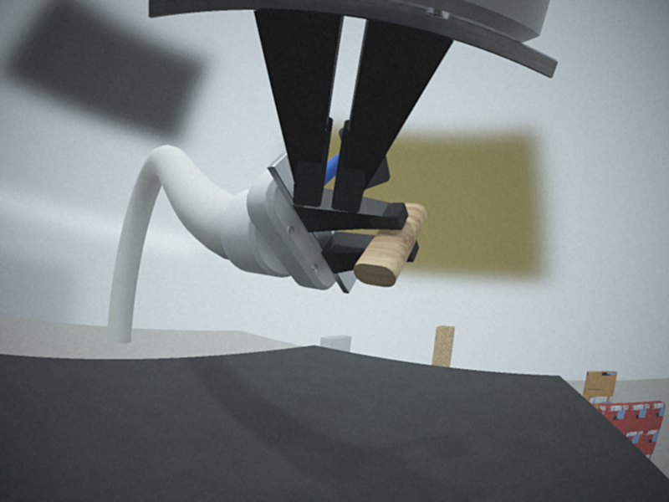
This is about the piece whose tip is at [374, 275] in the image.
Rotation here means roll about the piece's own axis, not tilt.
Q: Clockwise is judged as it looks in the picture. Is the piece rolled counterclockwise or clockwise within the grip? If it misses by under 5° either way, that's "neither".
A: clockwise

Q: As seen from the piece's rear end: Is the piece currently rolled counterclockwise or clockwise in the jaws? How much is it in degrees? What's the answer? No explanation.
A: counterclockwise, 7°

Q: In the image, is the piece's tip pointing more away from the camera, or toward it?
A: toward
